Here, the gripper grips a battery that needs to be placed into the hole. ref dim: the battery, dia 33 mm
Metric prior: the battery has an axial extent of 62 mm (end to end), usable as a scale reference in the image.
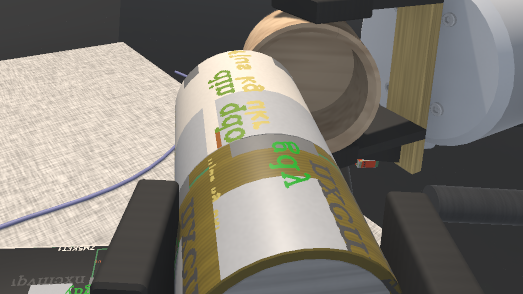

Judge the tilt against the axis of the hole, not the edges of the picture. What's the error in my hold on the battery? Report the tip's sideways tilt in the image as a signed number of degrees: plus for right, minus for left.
-10.1°
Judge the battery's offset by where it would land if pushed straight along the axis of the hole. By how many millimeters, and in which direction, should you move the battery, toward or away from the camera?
2.8 mm away from the camera
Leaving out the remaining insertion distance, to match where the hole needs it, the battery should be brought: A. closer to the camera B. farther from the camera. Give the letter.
B
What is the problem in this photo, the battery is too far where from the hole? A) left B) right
A
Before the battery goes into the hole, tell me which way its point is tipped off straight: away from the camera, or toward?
Toward
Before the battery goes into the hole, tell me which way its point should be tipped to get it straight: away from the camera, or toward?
Away
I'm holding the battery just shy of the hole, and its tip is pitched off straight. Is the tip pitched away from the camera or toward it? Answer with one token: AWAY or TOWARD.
TOWARD
